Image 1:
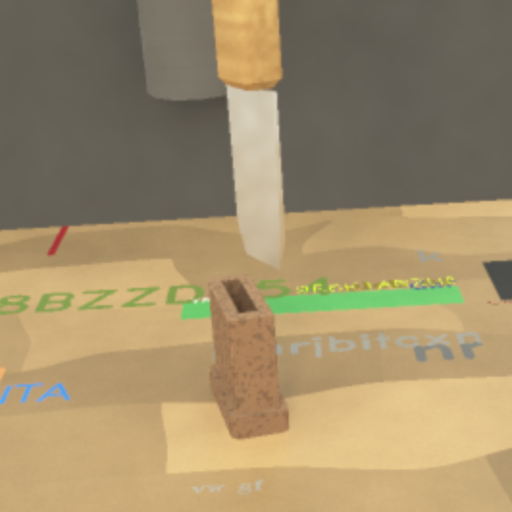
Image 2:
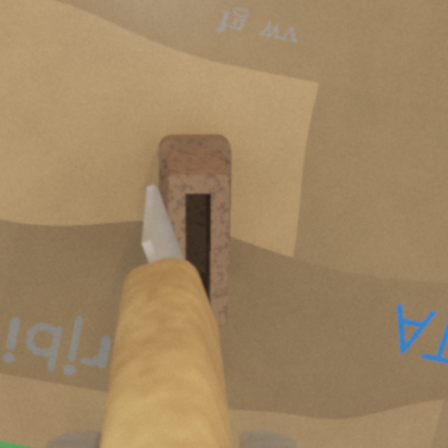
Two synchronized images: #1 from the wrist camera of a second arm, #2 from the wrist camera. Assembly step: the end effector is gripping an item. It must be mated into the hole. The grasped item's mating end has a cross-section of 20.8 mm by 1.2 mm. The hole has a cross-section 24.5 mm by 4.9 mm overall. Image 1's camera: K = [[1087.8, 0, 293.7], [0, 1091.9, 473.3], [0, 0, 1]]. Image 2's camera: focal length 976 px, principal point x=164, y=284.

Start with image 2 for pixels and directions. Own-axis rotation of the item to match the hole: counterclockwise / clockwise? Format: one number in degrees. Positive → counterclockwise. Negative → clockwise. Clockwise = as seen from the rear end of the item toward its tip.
-19.0

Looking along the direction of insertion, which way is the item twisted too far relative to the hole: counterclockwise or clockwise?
counterclockwise

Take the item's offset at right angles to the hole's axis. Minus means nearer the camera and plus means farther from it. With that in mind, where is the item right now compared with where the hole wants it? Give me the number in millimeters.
-8.8 mm

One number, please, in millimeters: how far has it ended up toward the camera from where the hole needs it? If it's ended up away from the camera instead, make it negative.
+8.8 mm
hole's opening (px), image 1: x=239, y=295
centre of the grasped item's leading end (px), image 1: x=263, y=261
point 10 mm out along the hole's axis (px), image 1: x=235, y=258
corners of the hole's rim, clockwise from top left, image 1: x=221, y=281, x=239, y=278, x=258, y=310, x=238, y=313
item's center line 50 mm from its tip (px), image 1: x=247, y=49
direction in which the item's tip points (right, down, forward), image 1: [0.06, 0.86, 0.50]
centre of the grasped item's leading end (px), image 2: x=170, y=227
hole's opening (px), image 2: x=198, y=254
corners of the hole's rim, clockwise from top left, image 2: x=185, y=193, x=211, y=193, x=210, y=312, x=185, y=312
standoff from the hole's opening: 11.4 mm
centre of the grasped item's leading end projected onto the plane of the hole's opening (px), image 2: x=170, y=211
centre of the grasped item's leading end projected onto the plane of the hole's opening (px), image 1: x=266, y=304
